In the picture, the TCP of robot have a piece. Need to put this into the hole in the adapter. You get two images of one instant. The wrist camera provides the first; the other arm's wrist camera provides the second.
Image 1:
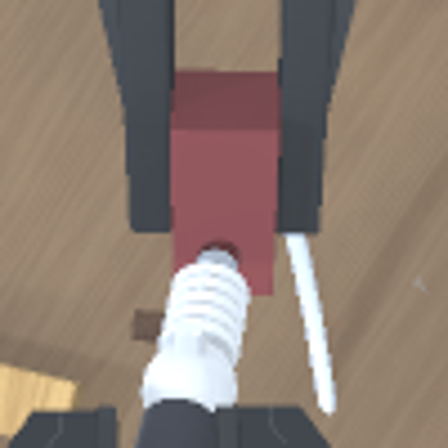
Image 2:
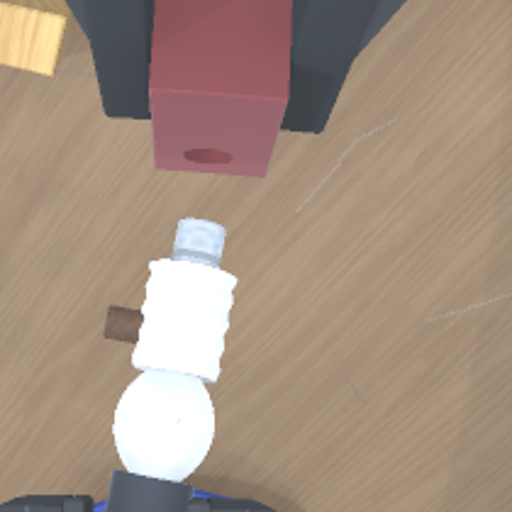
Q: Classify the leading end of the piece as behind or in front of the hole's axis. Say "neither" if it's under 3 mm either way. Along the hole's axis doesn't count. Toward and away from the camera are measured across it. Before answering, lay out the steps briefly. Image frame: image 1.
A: Image 1: tip at [216, 264], hole at [220, 257]
Image 2: tip at [202, 225], hole at [208, 156]
Let g be the gap along the axis, d the offset away from image 1's camera, and s the offset to the right in image 1
s ≈ -0.4 mm
In image 1 it looks 1.0 mm out along the axis: 0.64 g + 0.77 d = 1.0
In image 2 it looks 8.2 mm out along the axis: 0.95 g + 0.31 d + 0.01 s = 8.2
Solving: g = 11.3 mm, d = -8.1 mm
So: In front

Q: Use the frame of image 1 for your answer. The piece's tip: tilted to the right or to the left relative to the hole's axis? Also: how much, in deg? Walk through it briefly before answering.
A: Tip at [216, 264]
30 mm back along its center line: [182, 424]
If it were straight, that would be at [210, 426]
The difference has a component of 28.2 px to the left
At about 8.34 px/mm, that's 28.2 / 8.34 = 3.4 mm
Its back end leans asin(3.4 / 30) = 7° that way, so its tip points to the right
So: Right, 7°

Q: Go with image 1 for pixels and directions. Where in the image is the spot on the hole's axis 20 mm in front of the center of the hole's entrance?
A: [216, 352]

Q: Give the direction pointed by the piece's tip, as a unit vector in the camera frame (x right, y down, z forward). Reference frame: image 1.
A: [0.16, -0.71, 0.68]

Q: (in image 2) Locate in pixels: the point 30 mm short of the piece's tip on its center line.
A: [154, 474]

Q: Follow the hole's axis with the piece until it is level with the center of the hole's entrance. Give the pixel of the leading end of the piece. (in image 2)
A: [208, 136]

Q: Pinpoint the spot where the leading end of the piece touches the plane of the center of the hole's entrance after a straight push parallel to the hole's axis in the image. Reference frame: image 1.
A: [219, 213]

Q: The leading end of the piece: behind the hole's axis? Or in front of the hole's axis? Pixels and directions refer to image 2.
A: In front

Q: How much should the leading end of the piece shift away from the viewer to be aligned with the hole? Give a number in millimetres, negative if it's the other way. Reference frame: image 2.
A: 8.2

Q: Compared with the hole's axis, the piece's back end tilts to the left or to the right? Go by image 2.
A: Left

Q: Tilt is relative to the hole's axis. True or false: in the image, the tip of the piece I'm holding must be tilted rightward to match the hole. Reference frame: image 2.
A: False
